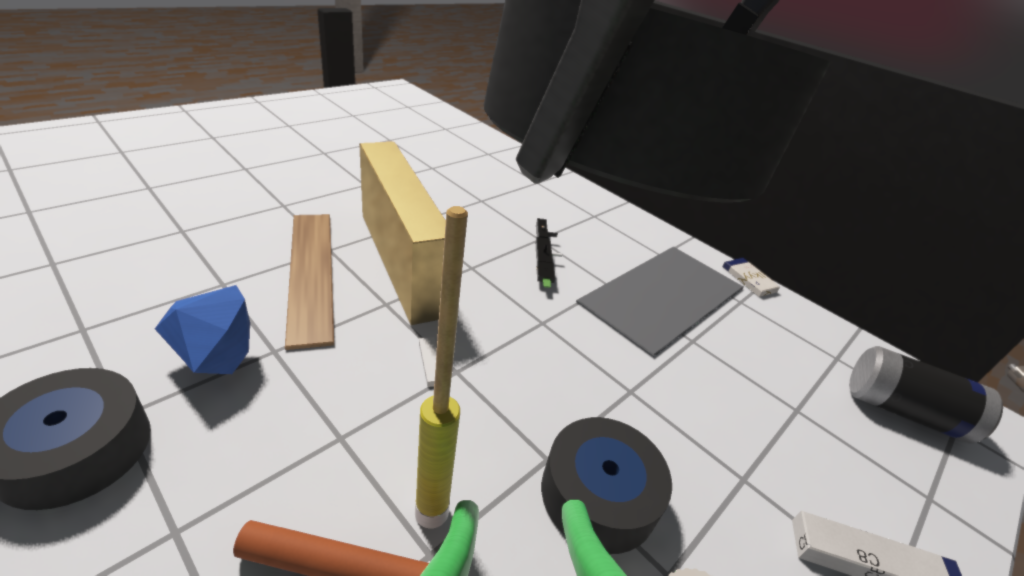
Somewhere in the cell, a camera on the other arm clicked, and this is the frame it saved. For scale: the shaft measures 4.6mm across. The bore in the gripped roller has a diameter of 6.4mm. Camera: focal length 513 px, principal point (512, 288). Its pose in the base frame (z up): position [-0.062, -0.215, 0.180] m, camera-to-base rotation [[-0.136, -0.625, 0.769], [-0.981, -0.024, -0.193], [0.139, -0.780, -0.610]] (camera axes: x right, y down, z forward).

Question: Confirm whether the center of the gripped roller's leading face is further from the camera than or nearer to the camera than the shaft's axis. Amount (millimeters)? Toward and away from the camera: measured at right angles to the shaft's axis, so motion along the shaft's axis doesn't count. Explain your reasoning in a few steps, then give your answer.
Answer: Lower end at (620, 144), shaft at (457, 209)
Gap along the axis ≈ 24.9 mm
Pushed straight on, it lands at (585, 268)
Its miss has a component of 35.7 px nearer to the camera
Scale that way ≈ 2.64 px/mm
Offset = 35.7 / 2.64 = 13.5 mm
Answer: 13.5 mm nearer

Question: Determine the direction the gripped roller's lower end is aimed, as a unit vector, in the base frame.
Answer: [-0.11, 0.12, -0.99]

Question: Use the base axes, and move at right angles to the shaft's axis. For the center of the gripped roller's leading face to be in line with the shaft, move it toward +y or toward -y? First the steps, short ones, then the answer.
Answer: Move to the right ≈ -27.4 mm, along [-0.24, -0.97, 0.00]
Move further from the camera ≈ 13.5 mm, along [0.97, -0.24, 0.00]
y: -27.4 × -0.97 + 13.5 × -0.24 = 23.3 mm
Answer: +y

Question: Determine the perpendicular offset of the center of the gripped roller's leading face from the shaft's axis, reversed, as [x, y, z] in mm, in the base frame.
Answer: [19.7, 23.4, 0.0]

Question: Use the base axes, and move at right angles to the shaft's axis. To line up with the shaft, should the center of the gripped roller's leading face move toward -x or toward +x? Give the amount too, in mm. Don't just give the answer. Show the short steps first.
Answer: Move to the right ≈ -27.4 mm, along [-0.24, -0.97, 0.00]
Move further from the camera ≈ 13.5 mm, along [0.97, -0.24, 0.00]
x: -27.4 × -0.24 + 13.5 × 0.97 = 19.7 mm
Answer: 19.7 mm +x

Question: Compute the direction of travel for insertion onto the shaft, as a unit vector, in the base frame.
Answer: [0.00, 0.00, -1.00]

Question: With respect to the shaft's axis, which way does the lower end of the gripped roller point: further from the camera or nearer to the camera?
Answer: nearer

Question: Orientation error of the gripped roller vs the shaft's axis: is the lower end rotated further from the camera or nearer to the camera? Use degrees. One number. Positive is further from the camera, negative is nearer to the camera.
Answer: -8

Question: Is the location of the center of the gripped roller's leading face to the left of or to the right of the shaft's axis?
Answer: right

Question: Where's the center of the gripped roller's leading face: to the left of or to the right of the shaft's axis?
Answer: right

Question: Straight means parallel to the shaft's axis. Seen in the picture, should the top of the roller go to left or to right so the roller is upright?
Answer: left

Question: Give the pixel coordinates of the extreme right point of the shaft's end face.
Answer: (465, 211)

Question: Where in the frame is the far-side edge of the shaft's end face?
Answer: (458, 206)

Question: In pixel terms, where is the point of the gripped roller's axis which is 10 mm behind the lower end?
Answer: (642, 80)

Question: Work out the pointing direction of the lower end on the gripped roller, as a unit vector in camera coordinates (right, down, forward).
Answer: [-0.24, 0.84, 0.49]

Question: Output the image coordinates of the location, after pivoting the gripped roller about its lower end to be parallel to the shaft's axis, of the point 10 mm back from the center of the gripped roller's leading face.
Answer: (638, 81)
